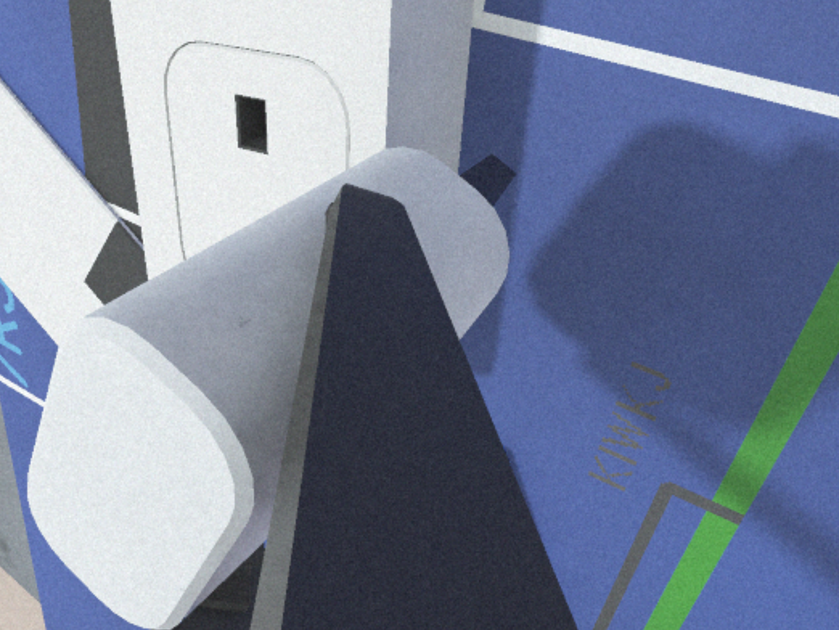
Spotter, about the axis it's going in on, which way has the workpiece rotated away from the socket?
Clockwise

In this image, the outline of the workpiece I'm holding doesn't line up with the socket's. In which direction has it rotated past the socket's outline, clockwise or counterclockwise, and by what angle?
Clockwise, 28°.

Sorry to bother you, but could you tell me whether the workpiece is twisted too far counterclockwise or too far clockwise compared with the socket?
Clockwise

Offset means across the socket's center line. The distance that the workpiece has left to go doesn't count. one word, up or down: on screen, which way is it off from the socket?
down

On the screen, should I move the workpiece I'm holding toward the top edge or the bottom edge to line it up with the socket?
top

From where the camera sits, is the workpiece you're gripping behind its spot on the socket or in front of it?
In front

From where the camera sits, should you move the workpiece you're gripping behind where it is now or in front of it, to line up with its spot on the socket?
Behind

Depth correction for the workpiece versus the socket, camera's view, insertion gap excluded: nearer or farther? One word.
farther
